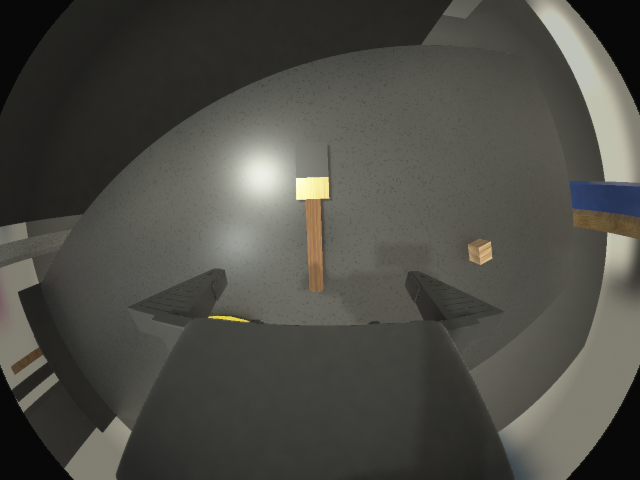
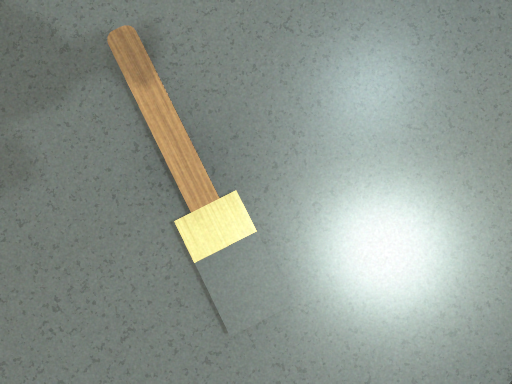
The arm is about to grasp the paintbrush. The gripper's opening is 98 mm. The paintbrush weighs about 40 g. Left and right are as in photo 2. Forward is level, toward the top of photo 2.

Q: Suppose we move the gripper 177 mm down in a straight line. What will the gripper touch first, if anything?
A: The table
